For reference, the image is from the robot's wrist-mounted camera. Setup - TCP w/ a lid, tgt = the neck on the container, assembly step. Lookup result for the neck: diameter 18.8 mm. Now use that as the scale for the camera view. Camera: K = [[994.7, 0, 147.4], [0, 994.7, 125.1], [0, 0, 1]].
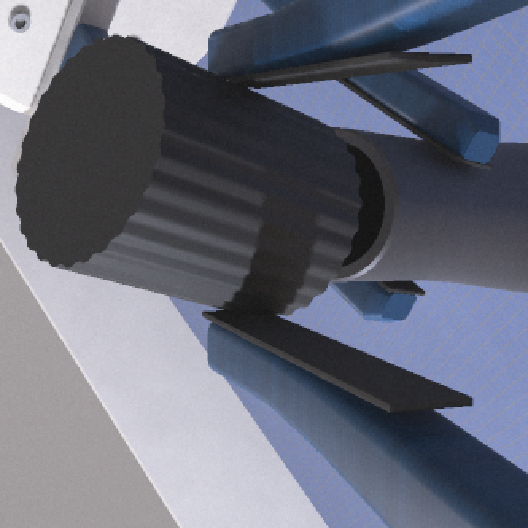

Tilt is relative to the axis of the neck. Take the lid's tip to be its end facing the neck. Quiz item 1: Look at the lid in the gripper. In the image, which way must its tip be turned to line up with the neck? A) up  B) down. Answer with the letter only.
A

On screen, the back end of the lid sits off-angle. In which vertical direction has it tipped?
Up

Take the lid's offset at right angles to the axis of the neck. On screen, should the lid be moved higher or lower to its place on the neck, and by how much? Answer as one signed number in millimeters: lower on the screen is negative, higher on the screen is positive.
+1.7 mm

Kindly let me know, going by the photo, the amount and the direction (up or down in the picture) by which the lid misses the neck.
Down, 1.7 mm

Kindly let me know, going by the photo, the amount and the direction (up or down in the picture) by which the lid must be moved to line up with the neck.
Up, 1.7 mm

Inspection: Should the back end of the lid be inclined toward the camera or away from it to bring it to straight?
The back end should be inclined 3.6° toward the camera.

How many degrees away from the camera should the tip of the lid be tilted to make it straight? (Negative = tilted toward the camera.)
3.6°
